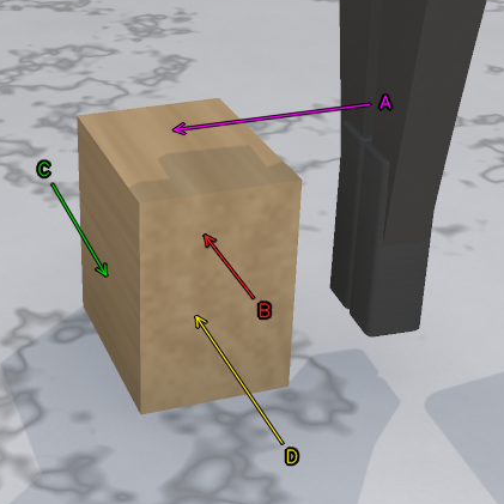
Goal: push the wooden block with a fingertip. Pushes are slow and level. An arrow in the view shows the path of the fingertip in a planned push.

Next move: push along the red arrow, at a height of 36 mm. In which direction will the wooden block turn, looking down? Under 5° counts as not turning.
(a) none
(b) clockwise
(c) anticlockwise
a
